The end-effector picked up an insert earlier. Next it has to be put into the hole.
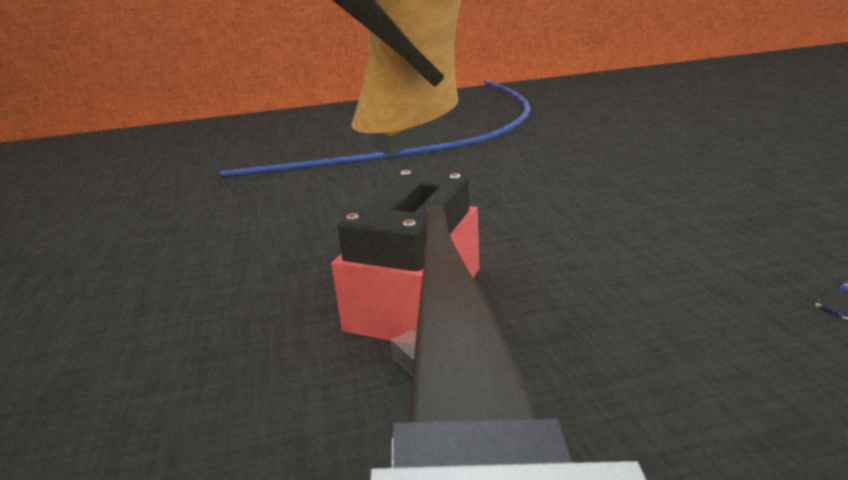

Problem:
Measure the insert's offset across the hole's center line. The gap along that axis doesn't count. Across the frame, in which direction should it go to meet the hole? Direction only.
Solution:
right

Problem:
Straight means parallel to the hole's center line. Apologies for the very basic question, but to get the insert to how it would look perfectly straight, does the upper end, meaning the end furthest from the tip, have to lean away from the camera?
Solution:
Yes

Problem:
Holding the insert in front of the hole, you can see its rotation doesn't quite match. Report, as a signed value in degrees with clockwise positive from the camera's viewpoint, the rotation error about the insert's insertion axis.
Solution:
+18.2 degrees

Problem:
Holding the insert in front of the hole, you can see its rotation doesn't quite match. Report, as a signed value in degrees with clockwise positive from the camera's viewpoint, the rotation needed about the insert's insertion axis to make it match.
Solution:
-18.2 degrees

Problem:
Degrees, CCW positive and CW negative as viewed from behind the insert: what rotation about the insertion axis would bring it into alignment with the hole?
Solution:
18.2°

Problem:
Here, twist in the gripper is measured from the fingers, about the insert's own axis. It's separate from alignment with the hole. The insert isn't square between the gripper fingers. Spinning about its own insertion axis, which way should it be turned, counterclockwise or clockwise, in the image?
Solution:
clockwise

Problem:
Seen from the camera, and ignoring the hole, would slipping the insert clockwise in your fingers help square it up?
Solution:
Yes

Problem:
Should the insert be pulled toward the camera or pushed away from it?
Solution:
pushed

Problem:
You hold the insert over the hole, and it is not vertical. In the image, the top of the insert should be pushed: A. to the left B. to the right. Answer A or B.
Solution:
A

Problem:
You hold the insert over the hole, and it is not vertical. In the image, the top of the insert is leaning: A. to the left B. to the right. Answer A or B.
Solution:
B

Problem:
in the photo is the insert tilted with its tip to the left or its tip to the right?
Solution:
left
